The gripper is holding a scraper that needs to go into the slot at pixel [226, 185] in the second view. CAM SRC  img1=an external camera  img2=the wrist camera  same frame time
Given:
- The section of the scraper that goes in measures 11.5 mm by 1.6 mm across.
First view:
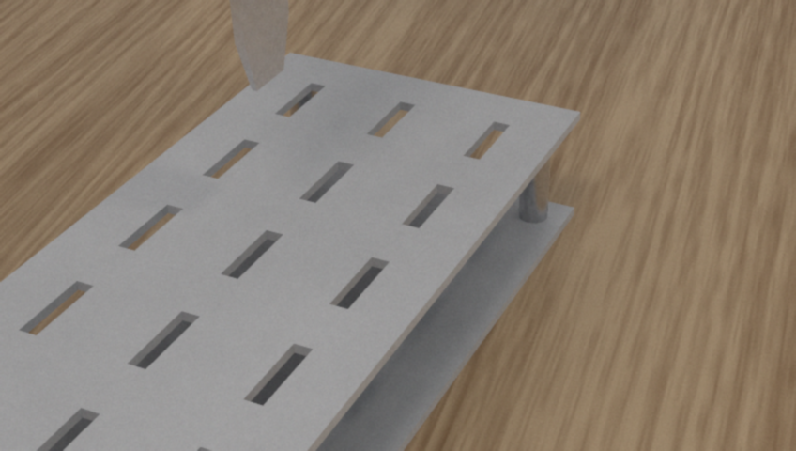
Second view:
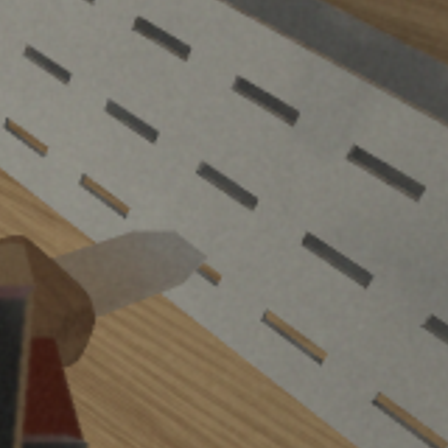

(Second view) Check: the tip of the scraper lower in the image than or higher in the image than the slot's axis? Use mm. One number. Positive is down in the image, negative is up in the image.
+6.8
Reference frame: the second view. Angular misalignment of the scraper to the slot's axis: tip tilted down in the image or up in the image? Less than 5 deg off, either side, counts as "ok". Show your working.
Tip at (189,245)
30 mm back along its center line: (55,294)
If it were straight, that would be at (56,303)
The difference has a component of 8.8 px up in the image
At about 7.06 px/mm, that's 8.8 / 7.06 = 1.2 mm
Its rear end leans asin(1.2 / 30) = 2° that way, so its tip points down in the image
So: ok
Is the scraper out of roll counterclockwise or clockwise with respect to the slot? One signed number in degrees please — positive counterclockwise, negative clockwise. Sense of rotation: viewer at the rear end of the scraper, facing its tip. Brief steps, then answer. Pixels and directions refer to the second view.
Across its tip, its midline runs from (173,232) to (206,259)
Matched to the slot, that would run from (172,232) to (207,258)
So it's rolled about 2° clockwise
So: -2
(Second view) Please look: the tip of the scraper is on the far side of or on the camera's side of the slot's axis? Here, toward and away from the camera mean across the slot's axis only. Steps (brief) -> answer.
The second view: tip at (189,245), slot at (226,185)
The first view: tip at (268,79), slot at (252,253)
Let g be the gap along the axis, d the offset away from the second view's camera, and s the offset downward in the second view
s ≈ 6.8 mm
In the second view it looks 8.5 mm out along the axis: 0.62 g + 0.78 d - 0.02 s = 8.5
In the first view it looks 24.0 mm out along the axis: 0.84 g - 0.51 d + 0.19 s = 24.0
Solving: g = 22.8 mm, d = -7.0 mm
So: camera's side
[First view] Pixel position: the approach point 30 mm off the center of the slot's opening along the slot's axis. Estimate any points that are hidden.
(238,61)
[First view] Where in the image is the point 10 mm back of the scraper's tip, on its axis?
(260,13)
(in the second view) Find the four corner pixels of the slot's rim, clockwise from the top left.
(201,159), (259,198), (252,212), (195,173)
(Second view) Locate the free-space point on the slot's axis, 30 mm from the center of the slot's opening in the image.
(111,231)
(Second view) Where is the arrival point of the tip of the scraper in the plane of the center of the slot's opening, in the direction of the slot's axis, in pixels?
(275,208)
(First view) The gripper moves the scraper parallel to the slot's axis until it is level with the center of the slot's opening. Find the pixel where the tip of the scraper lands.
(276,219)
